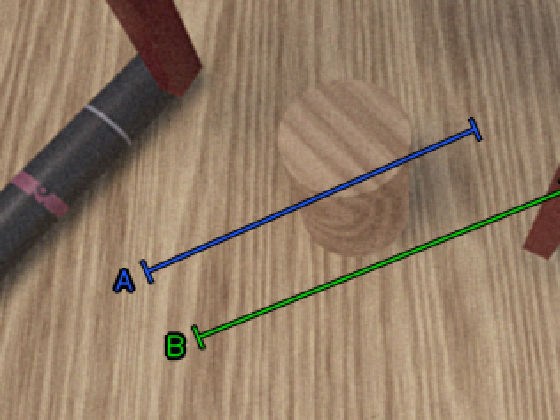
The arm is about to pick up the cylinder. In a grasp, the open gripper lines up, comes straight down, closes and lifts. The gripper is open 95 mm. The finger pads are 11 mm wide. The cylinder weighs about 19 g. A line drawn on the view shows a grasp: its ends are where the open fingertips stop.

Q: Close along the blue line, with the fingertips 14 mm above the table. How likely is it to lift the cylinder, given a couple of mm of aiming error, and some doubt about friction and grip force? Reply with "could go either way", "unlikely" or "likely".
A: likely
